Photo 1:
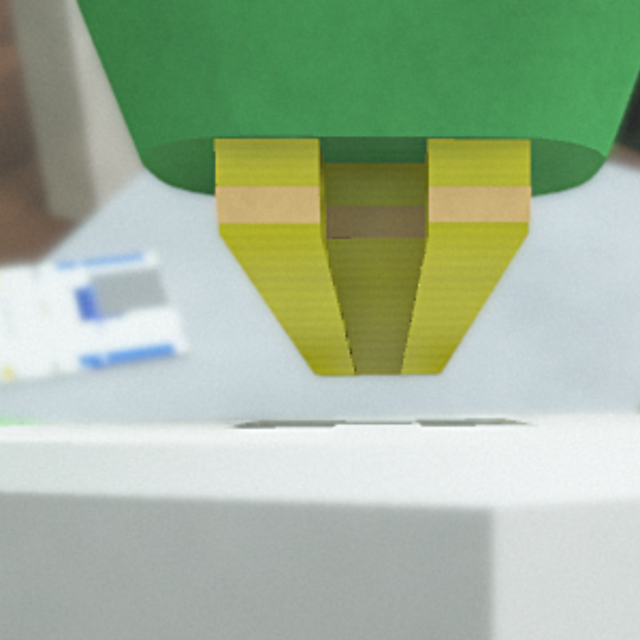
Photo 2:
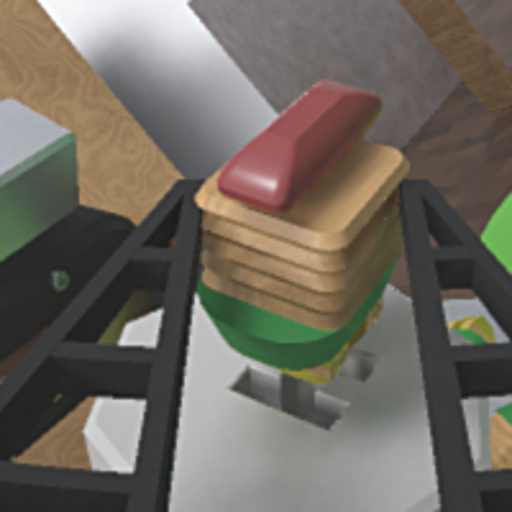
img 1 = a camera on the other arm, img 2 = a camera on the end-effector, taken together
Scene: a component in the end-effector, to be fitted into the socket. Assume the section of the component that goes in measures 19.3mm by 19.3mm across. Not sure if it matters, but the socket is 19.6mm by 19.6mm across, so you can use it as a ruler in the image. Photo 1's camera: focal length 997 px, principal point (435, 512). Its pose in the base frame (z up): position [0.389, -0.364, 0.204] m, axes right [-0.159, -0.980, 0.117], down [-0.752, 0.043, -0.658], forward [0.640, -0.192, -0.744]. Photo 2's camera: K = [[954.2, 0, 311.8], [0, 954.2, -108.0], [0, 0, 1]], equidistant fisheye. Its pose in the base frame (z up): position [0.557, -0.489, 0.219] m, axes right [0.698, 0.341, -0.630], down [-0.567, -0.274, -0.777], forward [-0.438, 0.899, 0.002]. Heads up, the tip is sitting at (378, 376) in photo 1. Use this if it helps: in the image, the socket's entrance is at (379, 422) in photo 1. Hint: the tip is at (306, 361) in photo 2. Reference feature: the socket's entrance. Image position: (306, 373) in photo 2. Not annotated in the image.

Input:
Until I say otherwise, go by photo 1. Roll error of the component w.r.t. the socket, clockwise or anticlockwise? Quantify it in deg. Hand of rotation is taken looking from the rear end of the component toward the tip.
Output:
0.0°

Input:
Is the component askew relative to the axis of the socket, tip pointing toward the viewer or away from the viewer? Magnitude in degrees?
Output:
0.0°

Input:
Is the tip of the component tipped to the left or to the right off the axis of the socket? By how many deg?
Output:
0.0°

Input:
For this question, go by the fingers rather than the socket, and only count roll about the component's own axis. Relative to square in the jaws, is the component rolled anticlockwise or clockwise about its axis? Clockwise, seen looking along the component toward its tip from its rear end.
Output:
Clockwise
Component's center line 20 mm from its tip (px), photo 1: (374, 88)
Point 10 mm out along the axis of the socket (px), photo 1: (377, 282)
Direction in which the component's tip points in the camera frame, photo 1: [0.01, 0.99, 0.12]
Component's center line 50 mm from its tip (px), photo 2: (305, 124)
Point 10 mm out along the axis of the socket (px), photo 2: (306, 335)
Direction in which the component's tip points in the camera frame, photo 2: [0.00, 0.95, 0.30]
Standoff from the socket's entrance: 3.4 mm
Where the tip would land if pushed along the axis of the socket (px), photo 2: (306, 374)
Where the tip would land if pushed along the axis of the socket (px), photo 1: (379, 422)
